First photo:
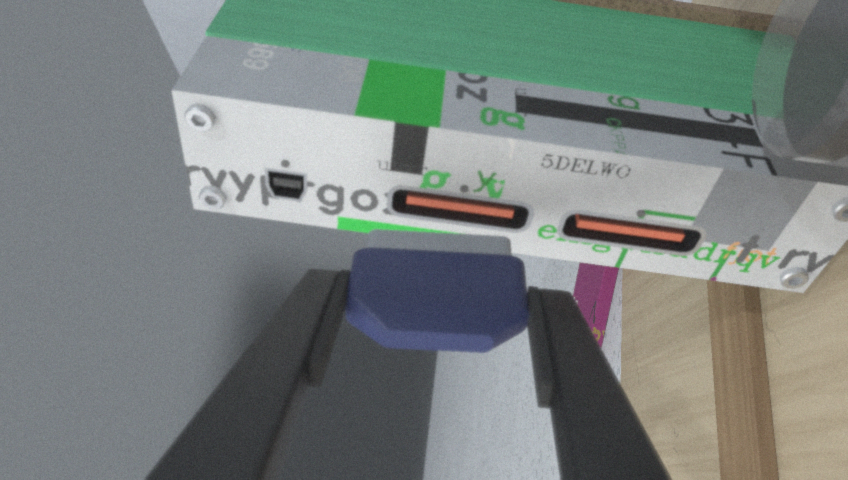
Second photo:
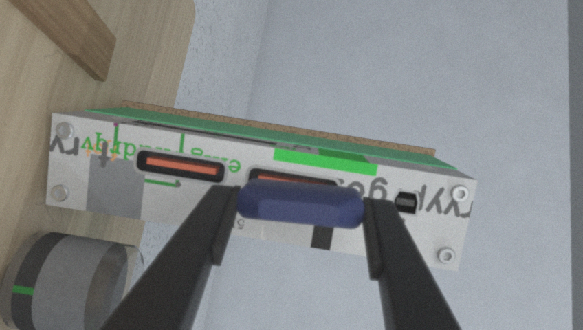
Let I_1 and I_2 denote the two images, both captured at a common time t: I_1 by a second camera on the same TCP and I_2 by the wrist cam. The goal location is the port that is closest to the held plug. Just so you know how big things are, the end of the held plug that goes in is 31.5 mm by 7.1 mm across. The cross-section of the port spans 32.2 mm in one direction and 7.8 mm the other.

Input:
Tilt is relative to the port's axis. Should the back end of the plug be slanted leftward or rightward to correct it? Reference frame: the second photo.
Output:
It should be slanted rightward.

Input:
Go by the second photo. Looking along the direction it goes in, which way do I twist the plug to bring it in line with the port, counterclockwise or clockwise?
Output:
Twist it 4° clockwise.

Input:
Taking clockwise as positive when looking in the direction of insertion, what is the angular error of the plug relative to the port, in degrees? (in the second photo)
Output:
-4°

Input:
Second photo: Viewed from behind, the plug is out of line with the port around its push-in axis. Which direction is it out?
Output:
Counterclockwise

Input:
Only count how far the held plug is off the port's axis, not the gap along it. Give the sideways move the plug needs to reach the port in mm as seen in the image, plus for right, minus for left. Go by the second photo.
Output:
-4.1 mm
